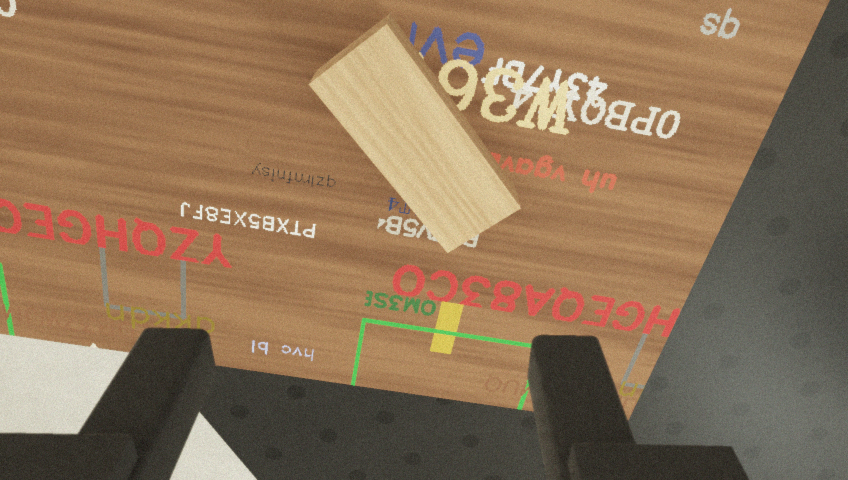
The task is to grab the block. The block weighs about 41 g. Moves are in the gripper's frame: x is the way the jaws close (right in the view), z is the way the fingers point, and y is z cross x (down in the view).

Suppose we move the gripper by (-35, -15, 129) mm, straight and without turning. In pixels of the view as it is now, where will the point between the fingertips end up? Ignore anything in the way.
(302, 84)

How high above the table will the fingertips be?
28 mm

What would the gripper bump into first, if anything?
Nothing

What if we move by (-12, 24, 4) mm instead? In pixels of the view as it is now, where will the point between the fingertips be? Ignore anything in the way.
(323, 424)

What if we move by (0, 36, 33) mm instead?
(385, 376)

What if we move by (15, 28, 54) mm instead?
(441, 309)

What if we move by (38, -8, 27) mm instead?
(547, 249)

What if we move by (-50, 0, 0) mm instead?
(114, 348)

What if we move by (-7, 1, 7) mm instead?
(342, 337)
